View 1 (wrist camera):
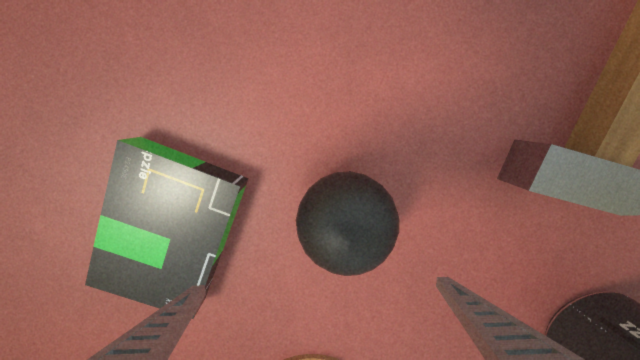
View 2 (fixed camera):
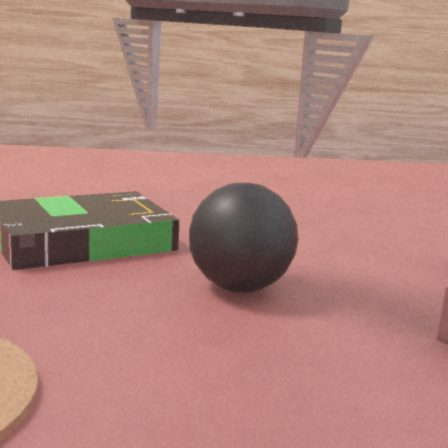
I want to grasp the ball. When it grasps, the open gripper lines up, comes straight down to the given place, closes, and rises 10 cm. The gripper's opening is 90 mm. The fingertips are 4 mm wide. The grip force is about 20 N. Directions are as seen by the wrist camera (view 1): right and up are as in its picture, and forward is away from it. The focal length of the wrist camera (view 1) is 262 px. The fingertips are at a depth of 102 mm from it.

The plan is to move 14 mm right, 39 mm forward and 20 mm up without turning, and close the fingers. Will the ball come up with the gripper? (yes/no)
yes
